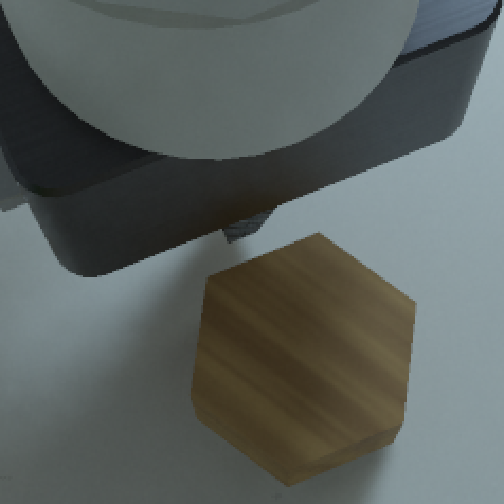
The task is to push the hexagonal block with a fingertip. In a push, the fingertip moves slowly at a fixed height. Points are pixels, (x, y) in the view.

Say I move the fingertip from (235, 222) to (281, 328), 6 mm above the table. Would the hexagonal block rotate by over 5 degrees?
No.
